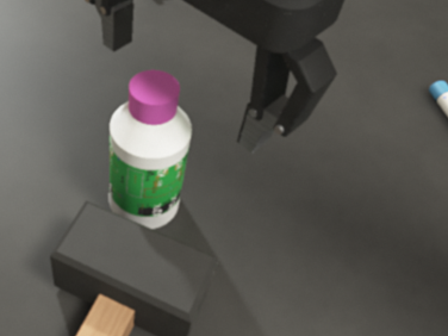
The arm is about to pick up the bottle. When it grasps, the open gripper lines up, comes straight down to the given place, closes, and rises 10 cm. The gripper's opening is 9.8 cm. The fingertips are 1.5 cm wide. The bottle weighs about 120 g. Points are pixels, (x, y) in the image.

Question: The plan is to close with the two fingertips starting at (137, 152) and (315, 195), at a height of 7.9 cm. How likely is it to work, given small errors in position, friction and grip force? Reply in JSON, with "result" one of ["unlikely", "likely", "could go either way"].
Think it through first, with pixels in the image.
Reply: Way in: a finger hits the bottle at (140, 135).
Answer: {"result": "unlikely"}
